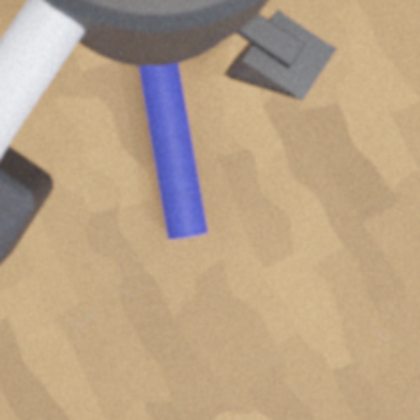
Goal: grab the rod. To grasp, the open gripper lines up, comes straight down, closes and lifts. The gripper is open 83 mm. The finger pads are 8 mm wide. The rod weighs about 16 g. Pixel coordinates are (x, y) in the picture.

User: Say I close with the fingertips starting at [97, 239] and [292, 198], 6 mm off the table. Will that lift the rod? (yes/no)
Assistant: yes
